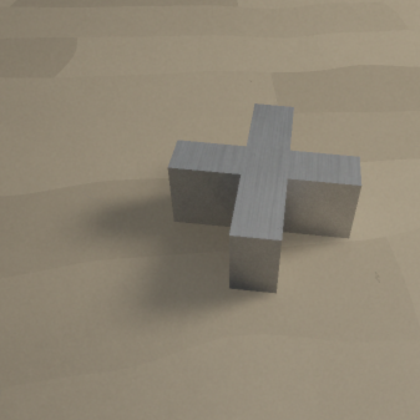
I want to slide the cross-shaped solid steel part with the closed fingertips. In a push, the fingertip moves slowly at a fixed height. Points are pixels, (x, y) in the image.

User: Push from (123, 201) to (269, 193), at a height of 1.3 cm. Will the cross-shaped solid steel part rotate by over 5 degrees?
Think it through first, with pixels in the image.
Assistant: In the image, it goes mostly right.
The center of mass is at (264, 189).
The push's line passes through the center of mass.
Pushing right, through the center of mass, slides it with almost no turn.
Answer: No
